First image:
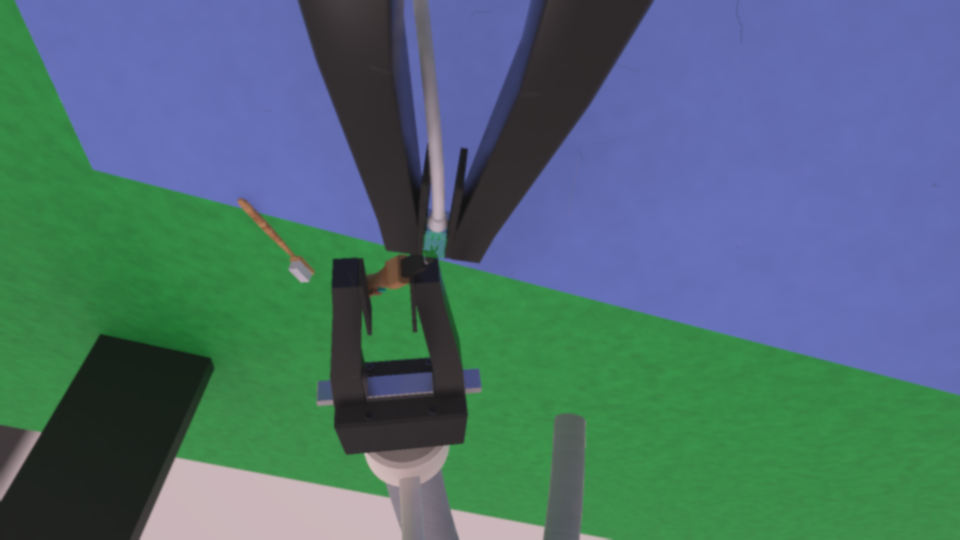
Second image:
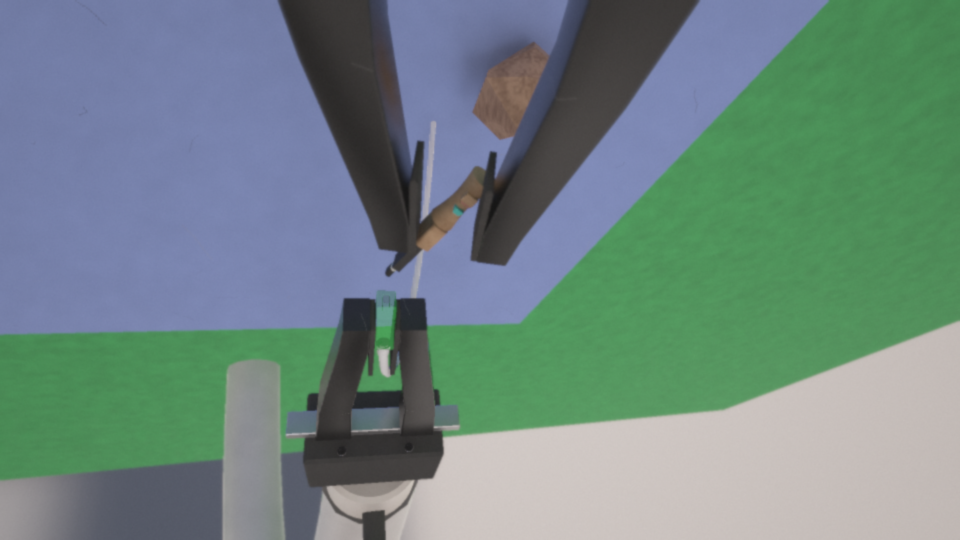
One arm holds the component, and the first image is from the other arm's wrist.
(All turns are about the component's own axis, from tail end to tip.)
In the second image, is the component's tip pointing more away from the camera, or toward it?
Away
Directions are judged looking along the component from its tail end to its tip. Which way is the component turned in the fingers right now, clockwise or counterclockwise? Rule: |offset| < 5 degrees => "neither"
neither
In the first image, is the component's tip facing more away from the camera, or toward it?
Toward
